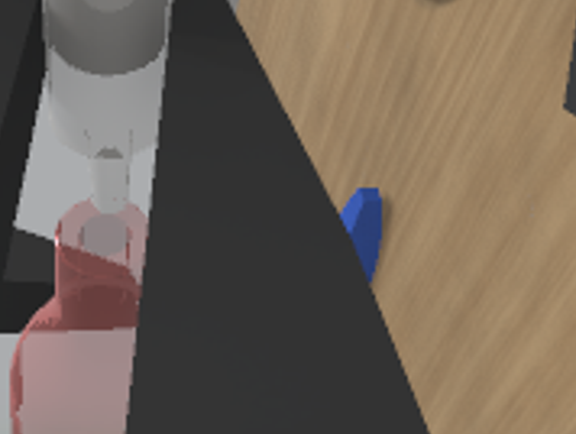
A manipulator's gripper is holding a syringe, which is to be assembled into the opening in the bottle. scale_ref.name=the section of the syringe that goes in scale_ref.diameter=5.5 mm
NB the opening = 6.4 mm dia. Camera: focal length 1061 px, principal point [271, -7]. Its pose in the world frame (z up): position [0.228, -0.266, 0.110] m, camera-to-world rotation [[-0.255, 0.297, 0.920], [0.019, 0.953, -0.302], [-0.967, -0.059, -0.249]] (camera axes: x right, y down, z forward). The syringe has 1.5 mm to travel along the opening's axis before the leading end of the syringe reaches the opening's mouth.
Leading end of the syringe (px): [110, 200]
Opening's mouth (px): [105, 234]
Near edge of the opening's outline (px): [103, 255]
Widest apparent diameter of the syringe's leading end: 35 px
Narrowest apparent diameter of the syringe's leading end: 27 px
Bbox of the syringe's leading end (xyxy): [92, 186, 127, 214]
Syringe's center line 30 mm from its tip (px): [108, 27]
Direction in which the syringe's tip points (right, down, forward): [-0.09, 0.76, 0.65]
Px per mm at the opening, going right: 8.0
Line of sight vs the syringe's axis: 38°
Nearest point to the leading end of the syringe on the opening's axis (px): [105, 227]
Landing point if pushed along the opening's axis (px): [109, 207]
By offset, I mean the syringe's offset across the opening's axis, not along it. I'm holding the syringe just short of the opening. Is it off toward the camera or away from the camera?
It's off away from the camera.
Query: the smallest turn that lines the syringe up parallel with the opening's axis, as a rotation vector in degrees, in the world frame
[1, -2, 0]
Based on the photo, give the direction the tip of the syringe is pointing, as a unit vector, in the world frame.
[0.84, 0.53, -0.11]
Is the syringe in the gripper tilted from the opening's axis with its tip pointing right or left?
Right
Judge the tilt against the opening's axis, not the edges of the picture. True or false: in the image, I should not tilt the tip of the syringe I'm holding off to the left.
False
